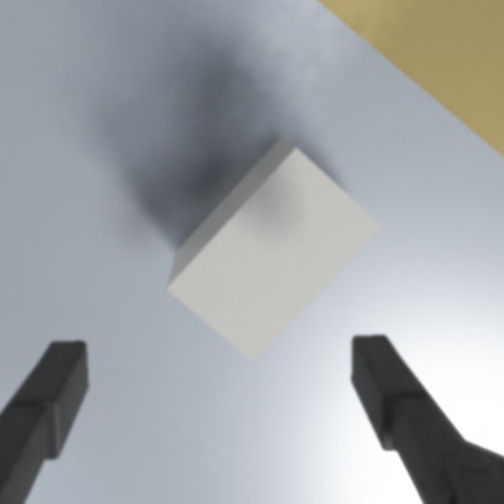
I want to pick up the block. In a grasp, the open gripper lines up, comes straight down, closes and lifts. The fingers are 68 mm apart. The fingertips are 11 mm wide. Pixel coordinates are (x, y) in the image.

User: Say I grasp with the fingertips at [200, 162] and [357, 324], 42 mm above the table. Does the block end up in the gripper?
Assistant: No.
